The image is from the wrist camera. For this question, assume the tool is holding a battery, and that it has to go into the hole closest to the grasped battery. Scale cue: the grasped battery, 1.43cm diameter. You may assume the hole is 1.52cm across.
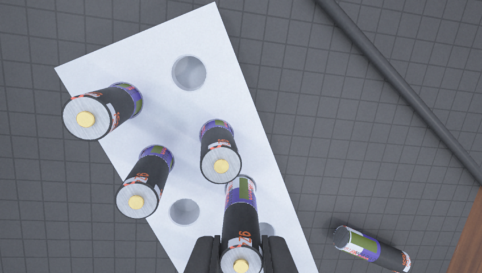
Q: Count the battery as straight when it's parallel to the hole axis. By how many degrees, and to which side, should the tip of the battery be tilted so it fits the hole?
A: 7° to the left
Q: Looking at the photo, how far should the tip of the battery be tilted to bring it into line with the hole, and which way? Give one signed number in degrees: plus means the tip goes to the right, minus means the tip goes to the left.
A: -7°
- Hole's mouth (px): [240, 189]
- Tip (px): [240, 189]
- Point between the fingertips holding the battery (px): [241, 242]
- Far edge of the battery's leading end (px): [244, 201]
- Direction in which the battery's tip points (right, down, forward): [0.00, -0.28, 0.96]
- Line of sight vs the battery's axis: 28°
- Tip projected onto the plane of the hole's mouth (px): [240, 188]
